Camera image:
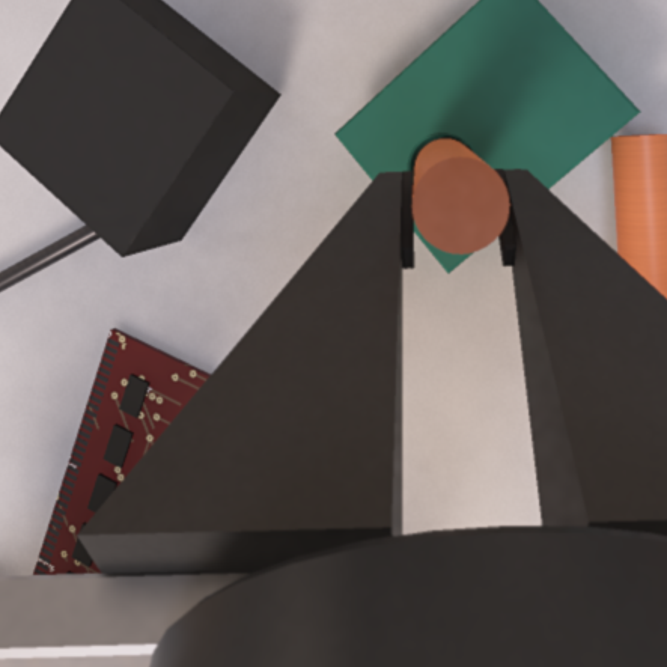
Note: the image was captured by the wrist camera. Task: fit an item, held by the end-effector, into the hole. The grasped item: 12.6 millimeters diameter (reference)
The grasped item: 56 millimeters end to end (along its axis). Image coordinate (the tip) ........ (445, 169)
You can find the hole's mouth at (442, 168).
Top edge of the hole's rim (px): (442, 134)
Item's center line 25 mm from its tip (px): (450, 181)
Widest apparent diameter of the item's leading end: 60 px
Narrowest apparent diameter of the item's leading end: 60 px
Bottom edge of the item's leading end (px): (445, 199)
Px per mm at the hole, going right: 4.6
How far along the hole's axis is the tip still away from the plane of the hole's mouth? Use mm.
Can't tell exactly from nearly end-on: roughly 0 to 12 mm. A side view would settle it.
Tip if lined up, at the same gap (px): (439, 169)
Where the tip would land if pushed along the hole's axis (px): (447, 168)
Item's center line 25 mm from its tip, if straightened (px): (415, 178)
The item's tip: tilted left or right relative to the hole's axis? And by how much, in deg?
14 degrees left
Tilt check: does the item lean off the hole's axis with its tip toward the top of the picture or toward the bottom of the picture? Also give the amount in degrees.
1 degree up
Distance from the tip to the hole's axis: 1.2 mm
